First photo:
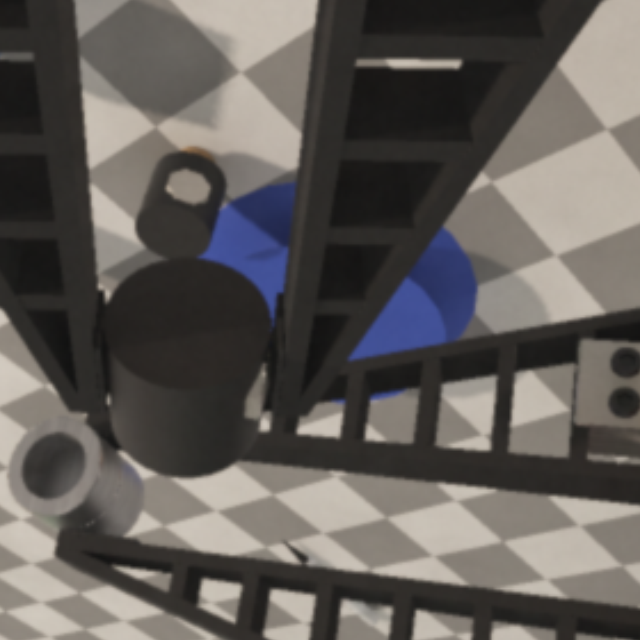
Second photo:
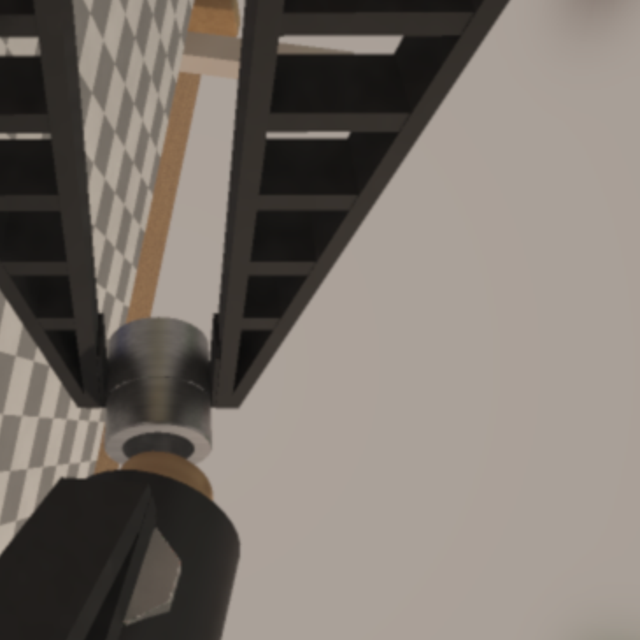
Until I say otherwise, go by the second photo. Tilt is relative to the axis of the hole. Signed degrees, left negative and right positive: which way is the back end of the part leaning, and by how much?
-14°

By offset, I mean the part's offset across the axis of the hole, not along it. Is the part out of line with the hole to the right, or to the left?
right

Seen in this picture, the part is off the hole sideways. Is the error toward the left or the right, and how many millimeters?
Toward the right, 1.3 mm

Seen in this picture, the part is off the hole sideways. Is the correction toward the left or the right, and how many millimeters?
Toward the left, 1.3 mm

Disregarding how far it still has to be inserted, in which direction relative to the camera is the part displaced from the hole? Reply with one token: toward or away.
toward

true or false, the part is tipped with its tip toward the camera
false

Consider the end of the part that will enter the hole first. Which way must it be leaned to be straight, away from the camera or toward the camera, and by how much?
Toward the camera, 17°
